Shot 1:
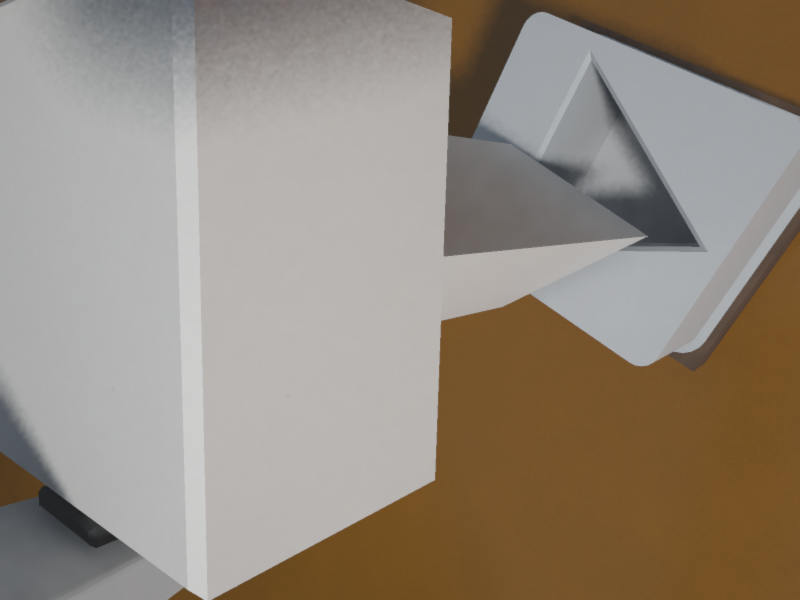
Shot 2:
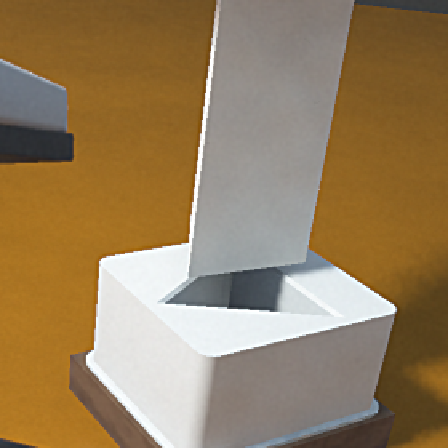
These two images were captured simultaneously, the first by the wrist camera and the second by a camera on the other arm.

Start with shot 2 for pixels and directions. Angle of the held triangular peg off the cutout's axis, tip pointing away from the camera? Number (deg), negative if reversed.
-2

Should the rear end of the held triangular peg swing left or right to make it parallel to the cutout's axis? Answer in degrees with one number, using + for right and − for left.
0

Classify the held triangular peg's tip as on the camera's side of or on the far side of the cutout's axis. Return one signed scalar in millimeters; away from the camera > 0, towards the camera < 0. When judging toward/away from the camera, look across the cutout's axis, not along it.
+9.5

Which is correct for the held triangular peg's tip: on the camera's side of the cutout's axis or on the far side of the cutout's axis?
far side

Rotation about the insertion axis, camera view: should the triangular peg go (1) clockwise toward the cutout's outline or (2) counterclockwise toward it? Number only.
1
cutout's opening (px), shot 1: (587, 184)
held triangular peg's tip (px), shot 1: (549, 229)
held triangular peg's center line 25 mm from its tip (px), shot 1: (482, 233)
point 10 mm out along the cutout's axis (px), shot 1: (566, 182)
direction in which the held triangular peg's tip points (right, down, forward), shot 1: [0.64, -0.10, 0.76]
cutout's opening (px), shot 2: (246, 284)
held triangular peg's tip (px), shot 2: (227, 254)
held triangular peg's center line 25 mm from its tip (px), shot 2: (241, 159)
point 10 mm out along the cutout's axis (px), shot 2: (252, 248)
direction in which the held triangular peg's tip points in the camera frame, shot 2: [-0.10, 0.86, 0.51]
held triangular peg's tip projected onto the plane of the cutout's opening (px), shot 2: (226, 265)
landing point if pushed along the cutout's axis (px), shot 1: (555, 229)

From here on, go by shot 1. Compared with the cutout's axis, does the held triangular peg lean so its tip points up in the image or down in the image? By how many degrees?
1° up
